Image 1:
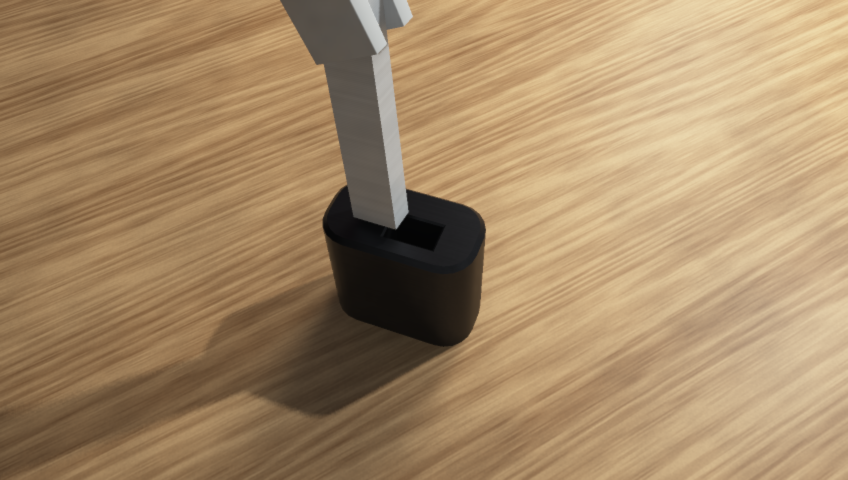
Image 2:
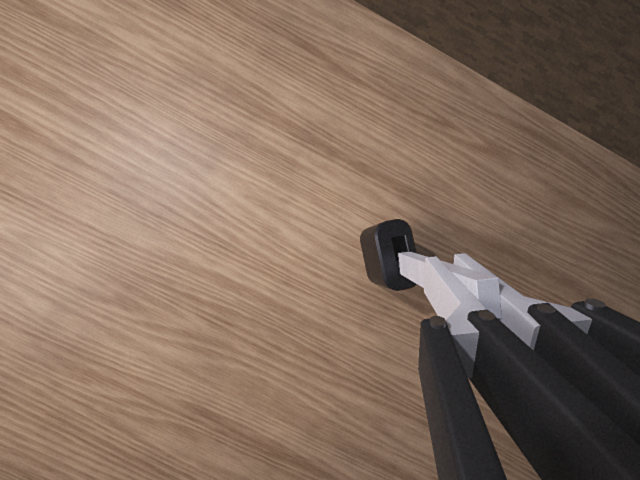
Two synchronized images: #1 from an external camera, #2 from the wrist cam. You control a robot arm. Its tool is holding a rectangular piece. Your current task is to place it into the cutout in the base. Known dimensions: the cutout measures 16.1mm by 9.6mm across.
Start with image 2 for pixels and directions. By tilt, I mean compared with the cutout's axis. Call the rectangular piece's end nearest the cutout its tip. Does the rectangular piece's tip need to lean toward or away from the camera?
It needs to lean toward the camera.
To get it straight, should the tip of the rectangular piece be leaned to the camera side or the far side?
Lean it 5° to the camera side.
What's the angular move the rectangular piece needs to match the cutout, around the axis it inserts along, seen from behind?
5 degrees counterclockwise
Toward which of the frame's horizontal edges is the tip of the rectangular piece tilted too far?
Toward the top edge
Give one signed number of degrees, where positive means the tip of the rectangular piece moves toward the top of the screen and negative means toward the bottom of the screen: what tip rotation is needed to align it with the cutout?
-6
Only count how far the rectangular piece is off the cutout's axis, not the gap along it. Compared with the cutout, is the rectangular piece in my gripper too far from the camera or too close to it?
It's too far from the camera.
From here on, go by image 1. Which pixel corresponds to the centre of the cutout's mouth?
[413, 230]
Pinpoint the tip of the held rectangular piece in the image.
[381, 215]
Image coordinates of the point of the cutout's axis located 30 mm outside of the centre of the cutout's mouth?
[409, 162]
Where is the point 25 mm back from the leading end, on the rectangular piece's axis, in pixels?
[370, 150]
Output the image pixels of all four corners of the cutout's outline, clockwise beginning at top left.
[394, 212], [443, 226], [432, 249], [382, 235]
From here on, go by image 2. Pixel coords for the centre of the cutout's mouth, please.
[400, 248]
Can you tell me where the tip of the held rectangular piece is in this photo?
[405, 262]
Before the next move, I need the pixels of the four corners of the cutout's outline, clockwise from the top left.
[391, 238], [404, 235], [409, 257], [396, 260]
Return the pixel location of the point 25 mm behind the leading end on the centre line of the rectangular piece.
[418, 268]
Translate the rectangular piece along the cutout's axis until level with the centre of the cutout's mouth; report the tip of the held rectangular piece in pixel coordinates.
[403, 262]
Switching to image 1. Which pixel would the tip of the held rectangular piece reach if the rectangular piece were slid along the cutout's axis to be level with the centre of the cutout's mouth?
[381, 220]
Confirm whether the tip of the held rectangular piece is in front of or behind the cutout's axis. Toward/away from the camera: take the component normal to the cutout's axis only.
Behind
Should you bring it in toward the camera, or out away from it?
In toward the camera
